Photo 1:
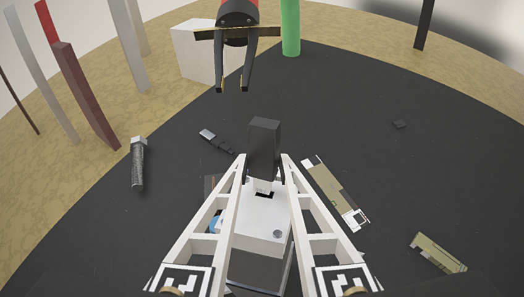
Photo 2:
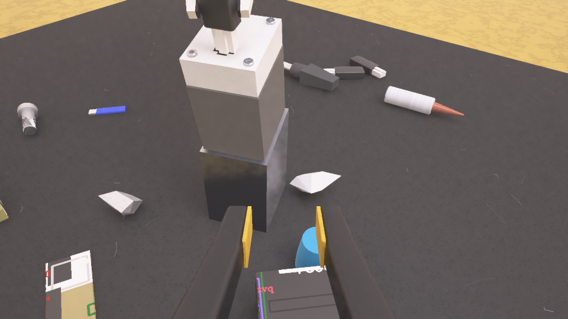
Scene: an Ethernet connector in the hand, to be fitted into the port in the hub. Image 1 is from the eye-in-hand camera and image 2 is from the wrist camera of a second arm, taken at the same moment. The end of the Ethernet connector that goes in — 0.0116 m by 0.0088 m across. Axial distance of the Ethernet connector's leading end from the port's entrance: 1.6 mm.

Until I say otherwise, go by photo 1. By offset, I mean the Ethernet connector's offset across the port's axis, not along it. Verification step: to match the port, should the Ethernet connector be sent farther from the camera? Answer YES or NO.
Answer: NO
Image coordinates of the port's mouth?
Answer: (264, 193)
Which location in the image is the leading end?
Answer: (262, 189)
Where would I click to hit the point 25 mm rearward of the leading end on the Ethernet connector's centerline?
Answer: (263, 162)
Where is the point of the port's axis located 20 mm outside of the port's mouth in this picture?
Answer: (264, 172)
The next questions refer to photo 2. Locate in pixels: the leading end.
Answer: (227, 48)
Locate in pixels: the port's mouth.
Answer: (225, 48)
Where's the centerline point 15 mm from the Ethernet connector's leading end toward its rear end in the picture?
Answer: (223, 24)
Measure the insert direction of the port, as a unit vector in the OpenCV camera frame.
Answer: [0.02, 0.62, 0.78]
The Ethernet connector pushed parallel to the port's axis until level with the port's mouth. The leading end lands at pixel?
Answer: (228, 51)
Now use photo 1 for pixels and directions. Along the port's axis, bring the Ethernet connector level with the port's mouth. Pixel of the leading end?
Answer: (262, 191)
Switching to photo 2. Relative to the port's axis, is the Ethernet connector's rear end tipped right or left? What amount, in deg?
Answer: 1.5° left
